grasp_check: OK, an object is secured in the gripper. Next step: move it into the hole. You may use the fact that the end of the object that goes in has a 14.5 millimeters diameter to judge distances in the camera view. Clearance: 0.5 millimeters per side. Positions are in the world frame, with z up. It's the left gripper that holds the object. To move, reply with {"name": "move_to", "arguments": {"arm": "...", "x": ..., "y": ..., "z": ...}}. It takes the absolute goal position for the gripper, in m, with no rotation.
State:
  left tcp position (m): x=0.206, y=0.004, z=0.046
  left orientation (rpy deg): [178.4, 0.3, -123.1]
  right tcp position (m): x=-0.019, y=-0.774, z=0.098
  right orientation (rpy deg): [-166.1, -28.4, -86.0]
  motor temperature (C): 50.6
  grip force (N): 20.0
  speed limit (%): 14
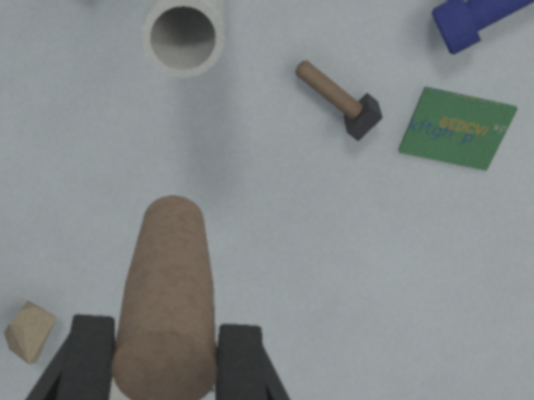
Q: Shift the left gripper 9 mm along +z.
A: {"name": "move_to", "arguments": {"arm": "left", "x": 0.206, "y": 0.004, "z": 0.055}}
